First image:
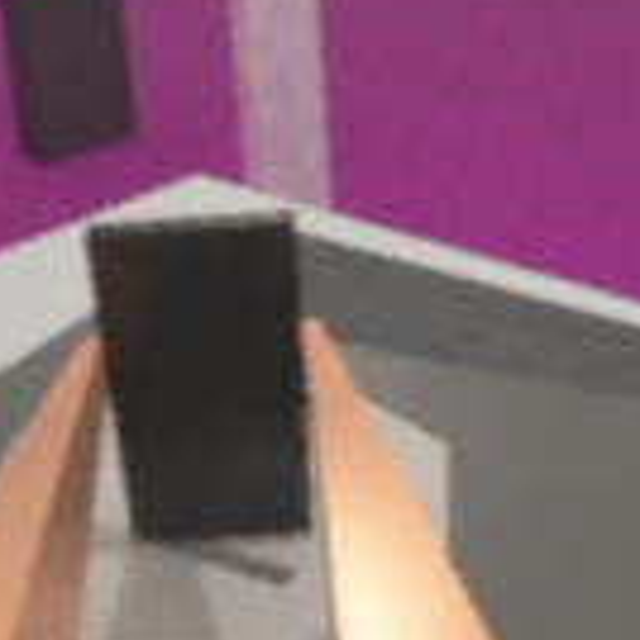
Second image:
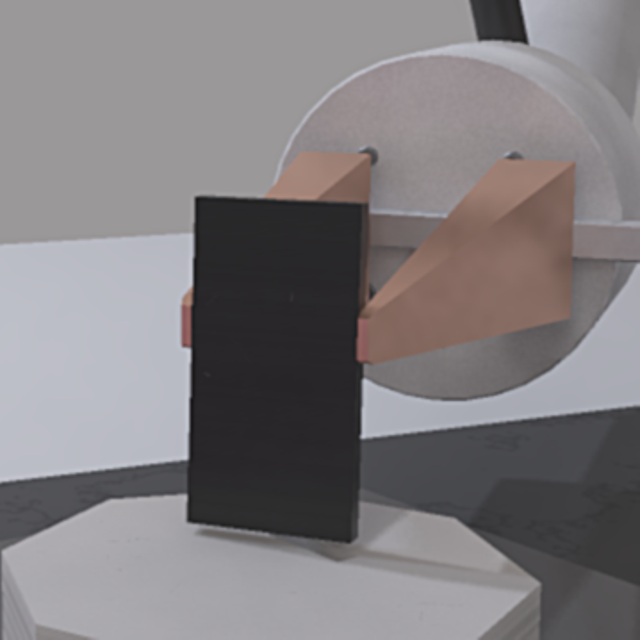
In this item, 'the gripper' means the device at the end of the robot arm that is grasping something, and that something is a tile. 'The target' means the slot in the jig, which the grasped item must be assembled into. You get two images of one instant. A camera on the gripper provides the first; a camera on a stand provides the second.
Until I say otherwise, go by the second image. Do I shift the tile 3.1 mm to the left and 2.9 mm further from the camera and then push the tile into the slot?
Not yet. That move goes the wrong way. Tilt the tile's back end 5 deg nearer to the camera, pivoting on its tip. Turn it 32 deg clockwise, as seen from its back end. Shift the tile 3.1 mm to the right and 2.9 mm further from the camera. Then push it straight in.
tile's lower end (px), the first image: [223, 531]
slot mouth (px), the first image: [211, 553]
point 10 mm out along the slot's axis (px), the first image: [205, 504]
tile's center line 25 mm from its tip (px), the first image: [210, 409]
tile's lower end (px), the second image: [270, 530]
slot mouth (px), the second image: [288, 535]
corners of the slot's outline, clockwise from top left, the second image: [224, 515], [244, 511], [358, 556], [337, 562]
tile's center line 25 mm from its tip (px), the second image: [275, 387]
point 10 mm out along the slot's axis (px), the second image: [289, 479]
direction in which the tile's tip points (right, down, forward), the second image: [-0.02, 1.00, 0.06]
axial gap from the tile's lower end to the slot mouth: 1.7 mm
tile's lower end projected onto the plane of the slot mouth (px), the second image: [270, 540]
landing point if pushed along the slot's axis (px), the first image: [224, 539]
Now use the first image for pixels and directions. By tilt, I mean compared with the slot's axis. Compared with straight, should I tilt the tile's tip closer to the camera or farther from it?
Closer to the camera.
